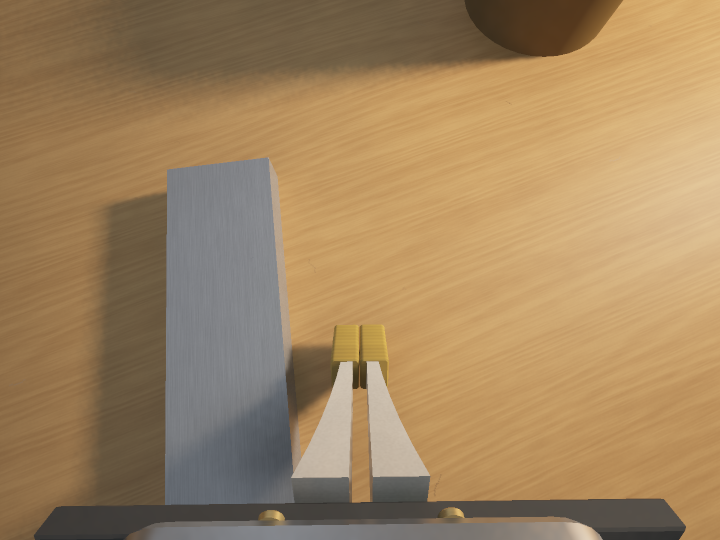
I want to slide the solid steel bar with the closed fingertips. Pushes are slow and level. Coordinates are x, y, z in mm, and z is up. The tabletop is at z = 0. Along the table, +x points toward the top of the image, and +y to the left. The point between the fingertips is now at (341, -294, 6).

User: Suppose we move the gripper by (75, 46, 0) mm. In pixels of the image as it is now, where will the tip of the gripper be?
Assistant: (259, 171)

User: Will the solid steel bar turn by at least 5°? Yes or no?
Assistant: Yes
